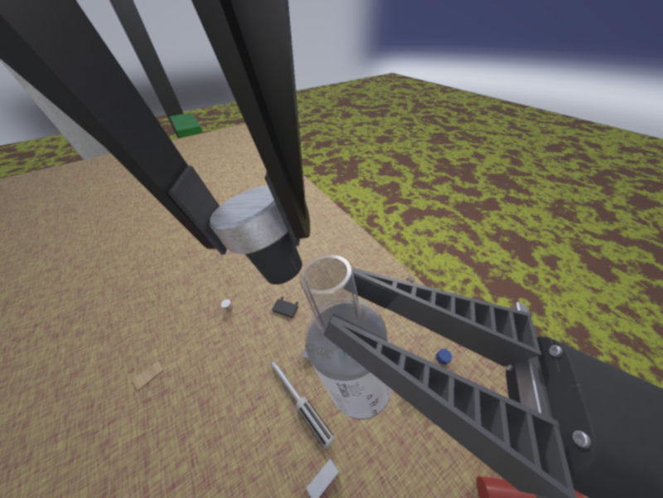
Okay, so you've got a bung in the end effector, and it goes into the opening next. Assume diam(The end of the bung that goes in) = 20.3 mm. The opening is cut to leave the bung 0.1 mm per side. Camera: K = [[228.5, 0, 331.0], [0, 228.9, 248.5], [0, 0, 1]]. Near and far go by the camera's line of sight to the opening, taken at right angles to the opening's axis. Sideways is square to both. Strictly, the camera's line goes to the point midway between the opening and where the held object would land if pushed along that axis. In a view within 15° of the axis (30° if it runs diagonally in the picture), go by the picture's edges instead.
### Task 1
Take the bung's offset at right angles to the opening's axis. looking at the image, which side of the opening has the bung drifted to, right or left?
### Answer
left
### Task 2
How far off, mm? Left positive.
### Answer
16.7 mm
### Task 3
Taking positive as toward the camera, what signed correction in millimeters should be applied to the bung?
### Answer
+7.1 mm
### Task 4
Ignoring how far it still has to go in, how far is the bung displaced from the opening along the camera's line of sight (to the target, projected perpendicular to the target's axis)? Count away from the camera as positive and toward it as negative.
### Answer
+7.1 mm
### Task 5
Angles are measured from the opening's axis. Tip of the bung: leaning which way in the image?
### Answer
Right
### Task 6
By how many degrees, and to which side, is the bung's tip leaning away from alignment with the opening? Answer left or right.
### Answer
4 degrees, right
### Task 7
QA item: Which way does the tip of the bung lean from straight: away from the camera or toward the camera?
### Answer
The tip leans 2° toward the camera.
